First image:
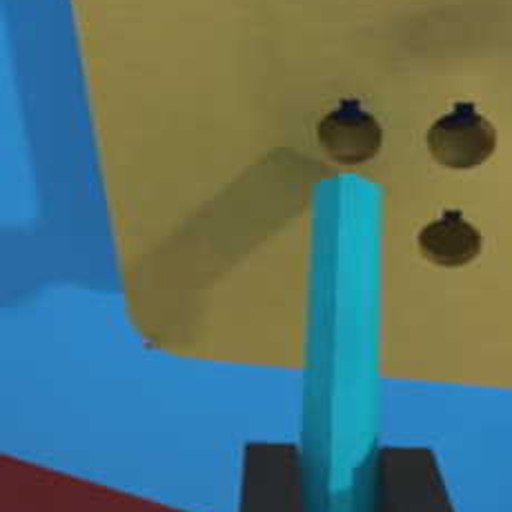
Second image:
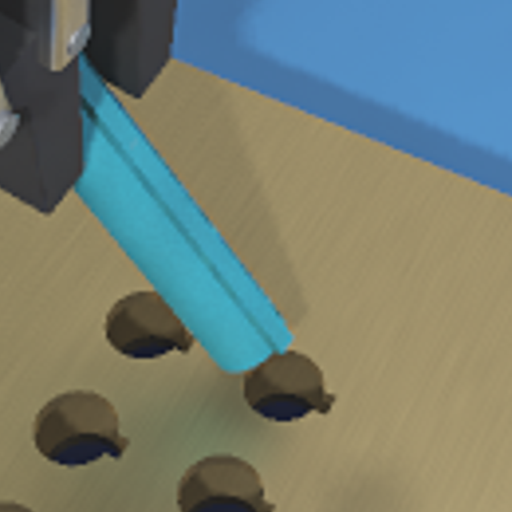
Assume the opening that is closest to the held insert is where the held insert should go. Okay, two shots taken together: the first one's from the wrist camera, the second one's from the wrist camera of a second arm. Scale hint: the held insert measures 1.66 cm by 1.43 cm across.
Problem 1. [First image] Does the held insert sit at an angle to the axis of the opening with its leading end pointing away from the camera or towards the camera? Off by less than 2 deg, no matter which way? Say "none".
towards
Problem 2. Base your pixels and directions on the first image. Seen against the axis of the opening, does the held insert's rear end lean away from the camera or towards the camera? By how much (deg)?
away, 34 deg
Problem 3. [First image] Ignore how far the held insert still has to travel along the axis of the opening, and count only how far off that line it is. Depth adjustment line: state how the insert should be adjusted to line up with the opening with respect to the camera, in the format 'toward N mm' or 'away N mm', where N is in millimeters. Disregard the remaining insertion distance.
toward 7 mm
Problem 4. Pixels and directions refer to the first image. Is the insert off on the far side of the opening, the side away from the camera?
Yes
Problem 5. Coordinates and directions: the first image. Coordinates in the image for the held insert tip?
x=346, y=189
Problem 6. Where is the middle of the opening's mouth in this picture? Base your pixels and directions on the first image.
x=349, y=136
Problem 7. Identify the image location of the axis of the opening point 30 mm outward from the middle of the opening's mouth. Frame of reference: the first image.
x=343, y=221
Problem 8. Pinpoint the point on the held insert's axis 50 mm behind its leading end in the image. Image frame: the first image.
x=339, y=441
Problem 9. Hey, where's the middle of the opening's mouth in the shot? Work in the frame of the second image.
x=283, y=385
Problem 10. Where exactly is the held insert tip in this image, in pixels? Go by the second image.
x=250, y=340
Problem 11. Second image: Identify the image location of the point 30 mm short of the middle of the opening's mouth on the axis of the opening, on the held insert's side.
x=286, y=296
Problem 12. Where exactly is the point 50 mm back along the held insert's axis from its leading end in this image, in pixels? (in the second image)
x=91, y=139
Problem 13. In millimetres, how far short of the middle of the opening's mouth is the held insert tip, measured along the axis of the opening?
10 mm
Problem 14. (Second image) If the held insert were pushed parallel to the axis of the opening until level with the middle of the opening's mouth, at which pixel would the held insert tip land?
x=250, y=370
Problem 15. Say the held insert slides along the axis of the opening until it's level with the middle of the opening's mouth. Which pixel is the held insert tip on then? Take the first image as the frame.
x=348, y=162
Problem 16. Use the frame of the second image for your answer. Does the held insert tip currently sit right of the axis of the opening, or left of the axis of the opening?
left
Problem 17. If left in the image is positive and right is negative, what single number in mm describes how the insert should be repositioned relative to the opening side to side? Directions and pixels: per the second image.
-6 mm
